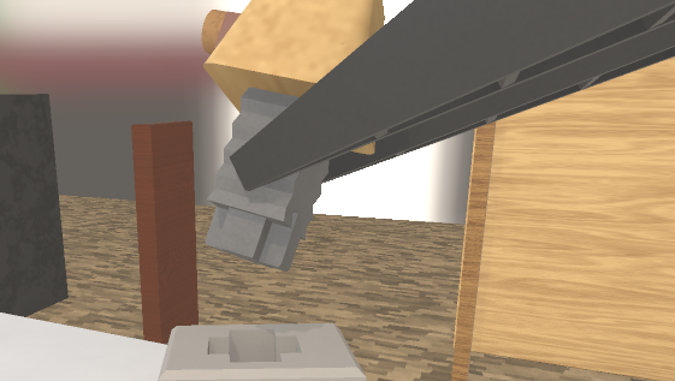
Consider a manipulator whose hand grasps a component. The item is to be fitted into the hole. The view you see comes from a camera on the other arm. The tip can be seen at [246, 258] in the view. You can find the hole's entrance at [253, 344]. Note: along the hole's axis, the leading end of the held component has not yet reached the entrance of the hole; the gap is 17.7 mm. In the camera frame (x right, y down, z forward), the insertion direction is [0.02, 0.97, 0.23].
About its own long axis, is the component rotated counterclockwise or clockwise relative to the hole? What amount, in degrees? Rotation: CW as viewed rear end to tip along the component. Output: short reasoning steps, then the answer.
Across its tip, its midline runs from [212, 247] to [282, 269]
Matched to the hole, that would run from [209, 246] to [283, 270]
So it's rolled about 22° clockwise
Final answer: 22° clockwise
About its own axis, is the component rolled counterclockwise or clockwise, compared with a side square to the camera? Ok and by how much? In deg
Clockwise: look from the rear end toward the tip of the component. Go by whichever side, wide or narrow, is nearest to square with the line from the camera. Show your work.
Across its tip, its midline runs from [212, 247] to [282, 269]
Square to the camera, that would run from [209, 246] to [283, 270]
So it's rolled about 18° clockwise
Final answer: 18° clockwise
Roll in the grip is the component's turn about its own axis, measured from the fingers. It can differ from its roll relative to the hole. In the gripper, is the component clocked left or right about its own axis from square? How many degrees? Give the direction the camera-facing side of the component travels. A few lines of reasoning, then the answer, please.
Across its tip, its midline runs from [212, 247] to [282, 269]
Square in the fingers, that would run from [211, 247] to [282, 269]
So it's rolled about 2° left
Final answer: 2° left
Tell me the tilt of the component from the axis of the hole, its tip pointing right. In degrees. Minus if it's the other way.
-19
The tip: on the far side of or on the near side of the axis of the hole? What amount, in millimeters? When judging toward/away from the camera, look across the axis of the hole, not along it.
1.4 mm to the far side
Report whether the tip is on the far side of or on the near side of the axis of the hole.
Far side
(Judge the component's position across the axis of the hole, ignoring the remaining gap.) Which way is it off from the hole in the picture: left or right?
Left
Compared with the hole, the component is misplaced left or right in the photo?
Left
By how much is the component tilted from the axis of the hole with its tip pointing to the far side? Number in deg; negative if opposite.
-15
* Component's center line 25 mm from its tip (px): [286, 139]
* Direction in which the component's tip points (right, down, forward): [-0.32, 0.95, -0.01]
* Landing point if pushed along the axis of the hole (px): [247, 342]
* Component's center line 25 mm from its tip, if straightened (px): [245, 129]
